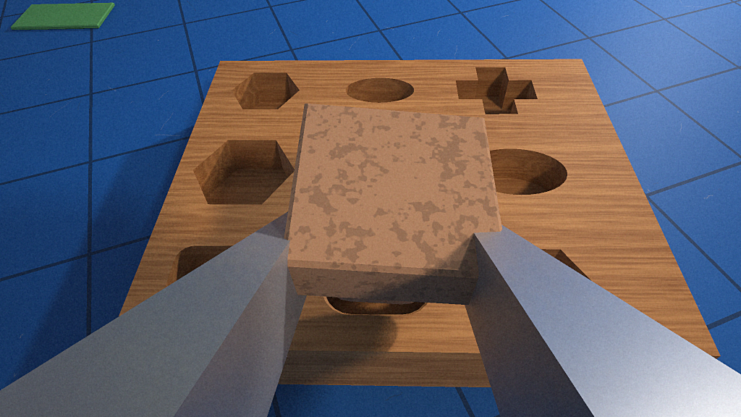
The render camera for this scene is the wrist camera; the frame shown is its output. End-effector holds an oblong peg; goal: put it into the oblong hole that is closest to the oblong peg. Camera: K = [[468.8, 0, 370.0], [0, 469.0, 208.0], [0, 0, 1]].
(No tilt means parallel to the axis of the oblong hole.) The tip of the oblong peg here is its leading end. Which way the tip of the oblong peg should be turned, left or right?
It should be turned to the right.
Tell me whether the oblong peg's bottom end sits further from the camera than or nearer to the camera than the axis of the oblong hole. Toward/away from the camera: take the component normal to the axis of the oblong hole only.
nearer
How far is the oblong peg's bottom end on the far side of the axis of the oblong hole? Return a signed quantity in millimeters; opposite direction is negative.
-1
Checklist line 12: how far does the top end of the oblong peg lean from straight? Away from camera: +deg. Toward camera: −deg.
-5°
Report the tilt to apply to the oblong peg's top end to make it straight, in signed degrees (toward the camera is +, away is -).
-5°
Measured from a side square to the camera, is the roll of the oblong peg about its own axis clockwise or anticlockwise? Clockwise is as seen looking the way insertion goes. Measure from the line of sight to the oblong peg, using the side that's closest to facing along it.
anticlockwise
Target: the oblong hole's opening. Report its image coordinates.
(376, 286)
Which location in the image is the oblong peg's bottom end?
(376, 275)
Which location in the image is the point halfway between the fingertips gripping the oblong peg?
(384, 228)
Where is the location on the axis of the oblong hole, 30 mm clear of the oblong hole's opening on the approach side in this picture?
(375, 230)
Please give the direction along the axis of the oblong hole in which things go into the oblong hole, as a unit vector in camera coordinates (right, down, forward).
[0.02, 0.64, 0.77]
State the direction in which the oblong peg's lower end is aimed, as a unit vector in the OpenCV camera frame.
[-0.09, 0.57, 0.82]
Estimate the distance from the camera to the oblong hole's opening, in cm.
15.3 cm
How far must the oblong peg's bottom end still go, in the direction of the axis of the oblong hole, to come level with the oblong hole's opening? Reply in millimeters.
9 mm
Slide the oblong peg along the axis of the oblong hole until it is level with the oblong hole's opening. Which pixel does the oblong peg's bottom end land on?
(376, 290)
